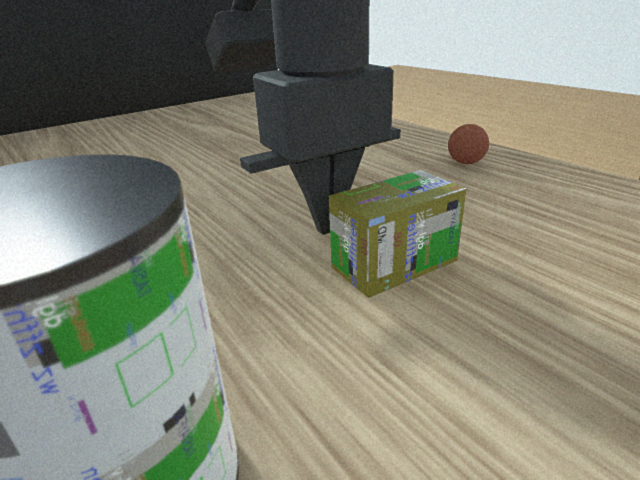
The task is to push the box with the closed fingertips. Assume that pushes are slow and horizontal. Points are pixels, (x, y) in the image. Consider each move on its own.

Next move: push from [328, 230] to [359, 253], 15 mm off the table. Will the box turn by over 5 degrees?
Yes

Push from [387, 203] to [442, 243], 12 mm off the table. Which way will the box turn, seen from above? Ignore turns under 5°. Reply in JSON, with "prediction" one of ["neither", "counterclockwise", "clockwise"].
{"prediction": "clockwise"}

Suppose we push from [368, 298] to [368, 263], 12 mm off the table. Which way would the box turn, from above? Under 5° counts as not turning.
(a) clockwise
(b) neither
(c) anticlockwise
a

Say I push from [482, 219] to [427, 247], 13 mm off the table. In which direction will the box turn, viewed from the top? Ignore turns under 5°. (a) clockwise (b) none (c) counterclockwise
a

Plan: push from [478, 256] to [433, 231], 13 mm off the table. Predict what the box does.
It slides, and turns counterclockwise by about 30° (seen from above).

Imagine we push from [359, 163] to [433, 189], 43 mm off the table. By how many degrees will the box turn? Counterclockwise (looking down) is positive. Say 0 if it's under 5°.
-26

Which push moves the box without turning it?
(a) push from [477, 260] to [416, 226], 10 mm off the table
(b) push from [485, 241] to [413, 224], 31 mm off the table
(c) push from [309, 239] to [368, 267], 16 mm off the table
(b)
